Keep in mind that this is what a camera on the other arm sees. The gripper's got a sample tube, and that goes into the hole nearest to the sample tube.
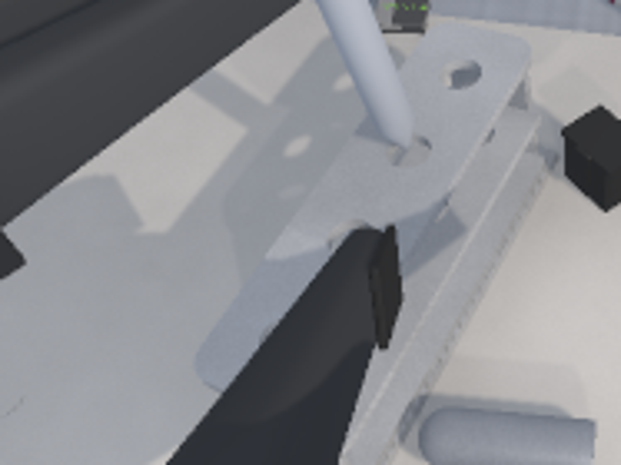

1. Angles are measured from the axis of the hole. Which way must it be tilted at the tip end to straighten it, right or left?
left

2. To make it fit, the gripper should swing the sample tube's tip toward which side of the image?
Left

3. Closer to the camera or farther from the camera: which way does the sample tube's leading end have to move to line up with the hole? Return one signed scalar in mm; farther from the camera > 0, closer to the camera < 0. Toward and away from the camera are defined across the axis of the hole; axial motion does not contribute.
-1.4

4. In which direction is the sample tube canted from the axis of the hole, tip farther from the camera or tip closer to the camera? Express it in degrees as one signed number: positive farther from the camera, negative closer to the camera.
2
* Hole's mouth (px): (409, 151)
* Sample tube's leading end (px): (404, 144)
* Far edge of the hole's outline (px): (404, 135)
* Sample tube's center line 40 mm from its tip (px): (349, 17)
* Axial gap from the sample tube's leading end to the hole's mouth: 1.1 mm
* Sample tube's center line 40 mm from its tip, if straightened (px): (360, 10)
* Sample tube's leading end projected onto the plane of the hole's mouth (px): (405, 147)
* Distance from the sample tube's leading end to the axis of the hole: 1.5 mm
